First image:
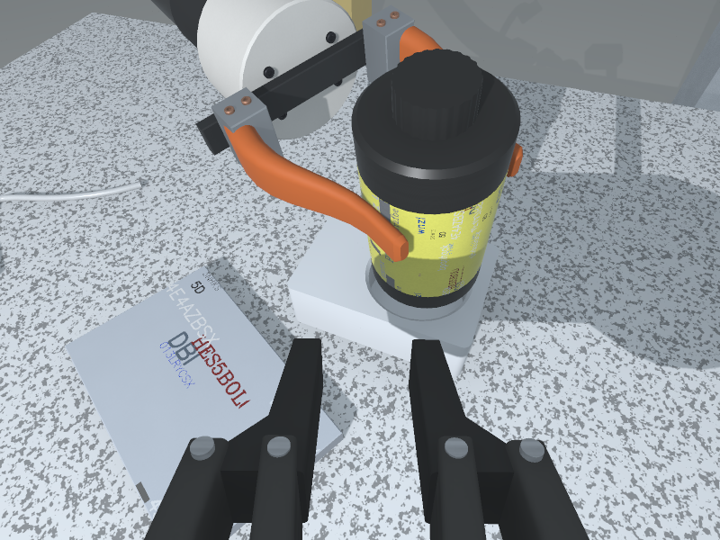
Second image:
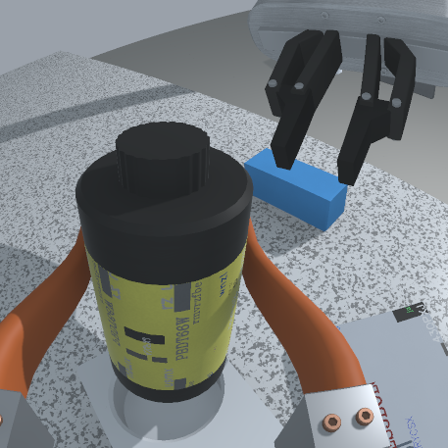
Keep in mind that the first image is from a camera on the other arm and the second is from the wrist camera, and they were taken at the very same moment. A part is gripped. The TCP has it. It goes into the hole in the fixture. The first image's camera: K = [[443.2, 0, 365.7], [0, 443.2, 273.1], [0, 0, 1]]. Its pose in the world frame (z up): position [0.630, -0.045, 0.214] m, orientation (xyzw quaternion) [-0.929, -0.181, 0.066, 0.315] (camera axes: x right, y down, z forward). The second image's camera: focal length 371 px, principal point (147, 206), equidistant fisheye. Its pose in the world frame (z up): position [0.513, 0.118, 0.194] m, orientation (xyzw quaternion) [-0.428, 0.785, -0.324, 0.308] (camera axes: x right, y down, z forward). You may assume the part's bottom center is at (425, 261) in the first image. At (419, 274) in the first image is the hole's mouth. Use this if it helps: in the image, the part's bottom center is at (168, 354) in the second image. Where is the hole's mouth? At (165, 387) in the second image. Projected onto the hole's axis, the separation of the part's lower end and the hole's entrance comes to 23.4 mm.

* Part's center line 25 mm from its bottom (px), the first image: (426, 233)
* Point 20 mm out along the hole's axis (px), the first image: (422, 251)
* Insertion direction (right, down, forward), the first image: [0.01, 0.61, 0.79]
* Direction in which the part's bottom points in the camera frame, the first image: [0.08, 0.48, 0.87]
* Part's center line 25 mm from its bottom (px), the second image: (167, 322)
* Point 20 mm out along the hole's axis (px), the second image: (158, 371)
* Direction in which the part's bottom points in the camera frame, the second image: [0.05, 0.83, 0.56]
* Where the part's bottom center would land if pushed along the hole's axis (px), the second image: (175, 374)
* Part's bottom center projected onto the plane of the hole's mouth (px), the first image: (421, 288)
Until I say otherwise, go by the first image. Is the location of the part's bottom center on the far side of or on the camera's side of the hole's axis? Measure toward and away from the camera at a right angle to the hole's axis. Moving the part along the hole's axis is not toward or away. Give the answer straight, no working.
Camera's side
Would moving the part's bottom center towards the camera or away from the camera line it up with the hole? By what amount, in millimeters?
9.0 mm away
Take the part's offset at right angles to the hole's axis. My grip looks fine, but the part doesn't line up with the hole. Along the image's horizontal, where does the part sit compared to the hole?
To the right of it.
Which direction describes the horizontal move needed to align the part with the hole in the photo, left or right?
Left
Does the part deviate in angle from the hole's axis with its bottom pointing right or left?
Right
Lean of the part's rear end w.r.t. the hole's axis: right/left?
Left
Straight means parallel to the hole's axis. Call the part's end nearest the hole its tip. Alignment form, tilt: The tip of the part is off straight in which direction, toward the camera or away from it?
The tip is off straight by 9° away from the camera.
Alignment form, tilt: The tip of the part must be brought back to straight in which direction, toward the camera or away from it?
The tip must be brought back 9° toward the camera.
